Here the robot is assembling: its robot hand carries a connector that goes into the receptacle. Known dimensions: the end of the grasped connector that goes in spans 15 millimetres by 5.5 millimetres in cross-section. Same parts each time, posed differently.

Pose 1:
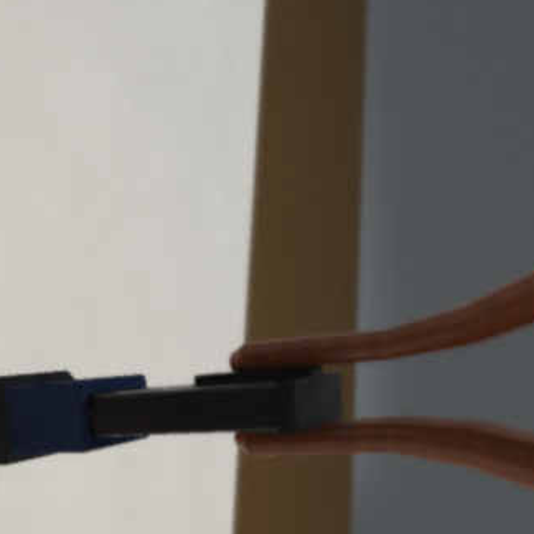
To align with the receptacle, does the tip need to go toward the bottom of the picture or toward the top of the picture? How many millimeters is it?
0.0 mm
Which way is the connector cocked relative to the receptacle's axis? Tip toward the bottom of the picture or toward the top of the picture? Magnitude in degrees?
0°
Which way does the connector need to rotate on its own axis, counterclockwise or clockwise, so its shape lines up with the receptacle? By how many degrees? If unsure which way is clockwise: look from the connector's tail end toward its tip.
0°
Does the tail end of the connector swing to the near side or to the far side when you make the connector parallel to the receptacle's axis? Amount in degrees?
0°
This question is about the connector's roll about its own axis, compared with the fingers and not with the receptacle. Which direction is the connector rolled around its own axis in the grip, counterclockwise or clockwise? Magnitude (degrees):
0°

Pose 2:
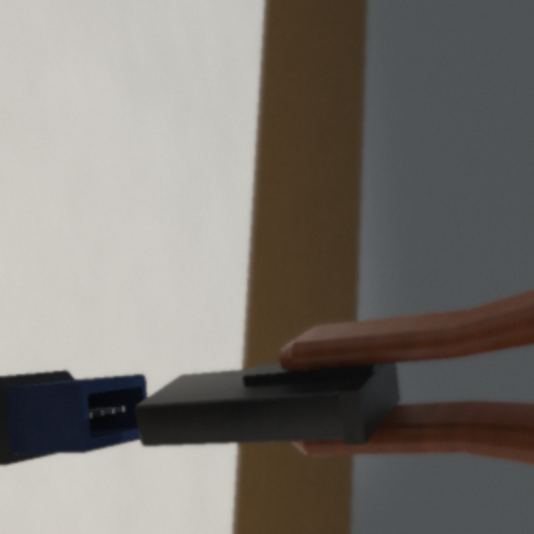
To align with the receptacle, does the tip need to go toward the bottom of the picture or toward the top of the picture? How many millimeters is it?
0.1 mm up
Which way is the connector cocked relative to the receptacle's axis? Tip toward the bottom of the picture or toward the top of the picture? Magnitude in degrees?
0°
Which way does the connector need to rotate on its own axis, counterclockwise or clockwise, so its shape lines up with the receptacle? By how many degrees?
12° clockwise
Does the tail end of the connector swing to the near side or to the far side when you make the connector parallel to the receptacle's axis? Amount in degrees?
1° to the near side
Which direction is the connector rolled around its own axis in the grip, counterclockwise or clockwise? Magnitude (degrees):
0°

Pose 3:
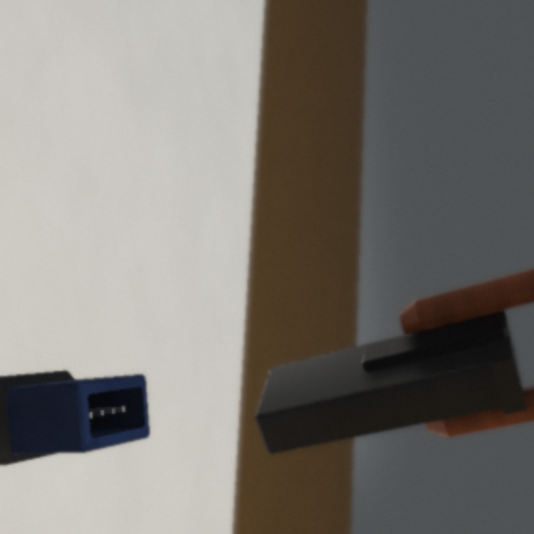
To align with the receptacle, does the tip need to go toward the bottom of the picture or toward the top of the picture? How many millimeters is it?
0.8 mm up
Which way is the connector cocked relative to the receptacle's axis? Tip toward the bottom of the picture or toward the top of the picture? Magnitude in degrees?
10° down
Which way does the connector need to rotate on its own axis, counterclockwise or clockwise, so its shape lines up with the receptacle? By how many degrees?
22° clockwise
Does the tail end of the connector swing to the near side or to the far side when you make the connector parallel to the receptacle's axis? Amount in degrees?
7° to the near side
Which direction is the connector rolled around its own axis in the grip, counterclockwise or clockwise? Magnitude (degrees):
22° counterclockwise

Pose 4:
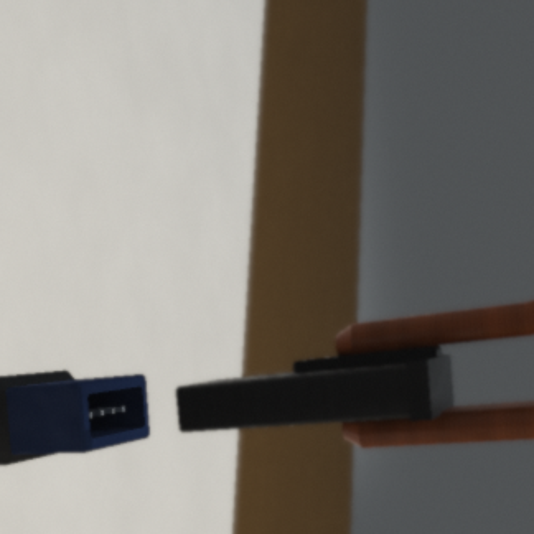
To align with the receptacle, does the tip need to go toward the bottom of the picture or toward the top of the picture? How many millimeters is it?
0.2 mm down
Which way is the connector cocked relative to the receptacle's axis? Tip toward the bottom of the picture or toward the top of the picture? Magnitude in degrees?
2° down
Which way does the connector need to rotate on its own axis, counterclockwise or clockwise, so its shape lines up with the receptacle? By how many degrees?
0°
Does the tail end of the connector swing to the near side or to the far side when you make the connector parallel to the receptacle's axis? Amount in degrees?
5° to the near side
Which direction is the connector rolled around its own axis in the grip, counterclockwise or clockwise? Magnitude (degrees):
0°

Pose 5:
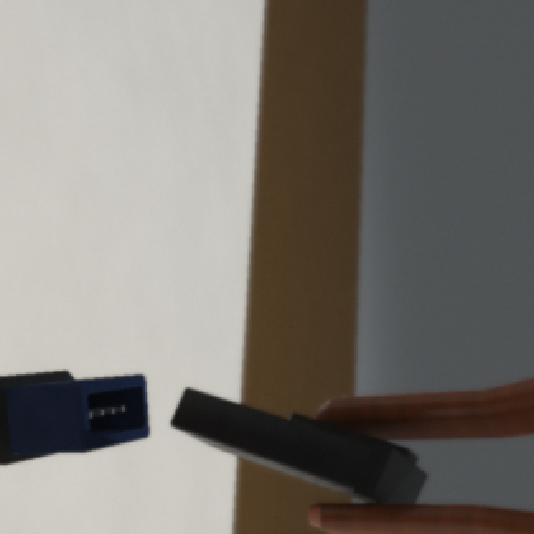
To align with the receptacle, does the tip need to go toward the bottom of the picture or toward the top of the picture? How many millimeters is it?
1.5 mm up
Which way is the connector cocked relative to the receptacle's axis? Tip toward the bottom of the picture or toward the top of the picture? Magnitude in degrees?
20° up
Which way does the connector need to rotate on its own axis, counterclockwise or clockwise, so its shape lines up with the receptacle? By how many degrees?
18° counterclockwise
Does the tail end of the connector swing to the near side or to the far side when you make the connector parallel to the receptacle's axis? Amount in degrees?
4° to the far side
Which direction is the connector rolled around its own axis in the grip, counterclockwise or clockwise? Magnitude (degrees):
4° counterclockwise

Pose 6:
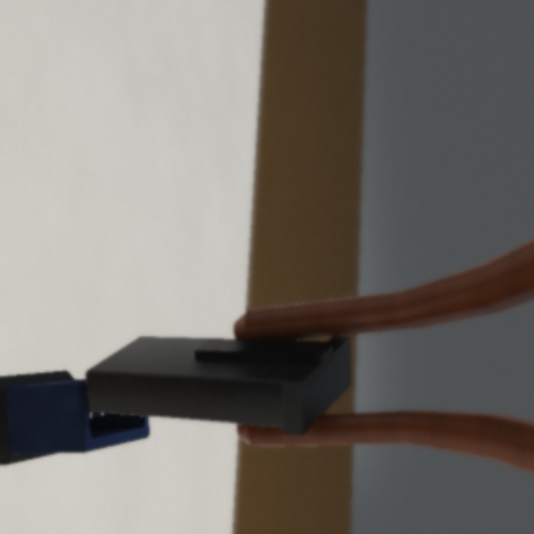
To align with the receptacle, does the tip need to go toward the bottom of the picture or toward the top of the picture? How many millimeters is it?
5.1 mm down
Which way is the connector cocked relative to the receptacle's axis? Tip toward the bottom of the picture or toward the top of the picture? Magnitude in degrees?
7° up
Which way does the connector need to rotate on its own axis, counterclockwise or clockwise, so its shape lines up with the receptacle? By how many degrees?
15° clockwise
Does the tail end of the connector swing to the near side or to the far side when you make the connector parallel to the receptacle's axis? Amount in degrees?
0°
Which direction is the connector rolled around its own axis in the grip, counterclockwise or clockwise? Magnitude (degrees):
20° counterclockwise

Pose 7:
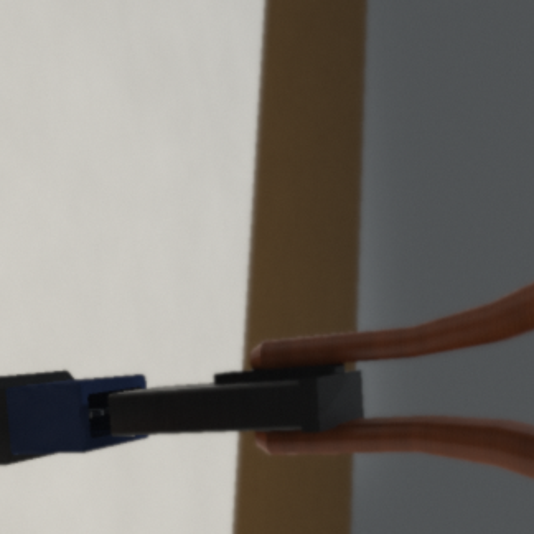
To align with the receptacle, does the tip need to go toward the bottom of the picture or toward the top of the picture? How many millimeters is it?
0.0 mm
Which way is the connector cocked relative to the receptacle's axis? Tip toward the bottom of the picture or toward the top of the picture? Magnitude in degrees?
0°
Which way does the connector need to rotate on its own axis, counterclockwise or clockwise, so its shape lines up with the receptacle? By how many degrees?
0°
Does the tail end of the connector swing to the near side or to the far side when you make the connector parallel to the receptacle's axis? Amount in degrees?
0°
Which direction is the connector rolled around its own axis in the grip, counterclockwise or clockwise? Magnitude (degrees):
0°

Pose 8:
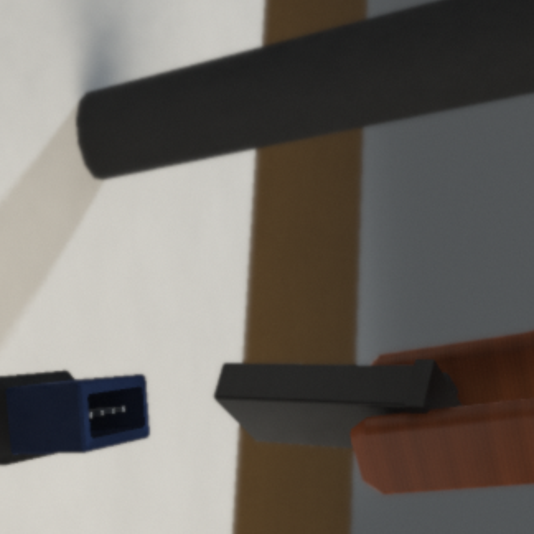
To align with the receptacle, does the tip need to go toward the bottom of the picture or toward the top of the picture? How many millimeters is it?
0.2 mm down
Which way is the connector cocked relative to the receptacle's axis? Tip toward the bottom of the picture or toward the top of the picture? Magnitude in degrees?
6° up
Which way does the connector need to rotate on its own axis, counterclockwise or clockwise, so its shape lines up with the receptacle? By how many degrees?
30° counterclockwise
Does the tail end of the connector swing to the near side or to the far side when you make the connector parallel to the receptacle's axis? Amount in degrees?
5° to the far side
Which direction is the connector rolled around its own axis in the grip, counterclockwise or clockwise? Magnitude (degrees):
31° counterclockwise
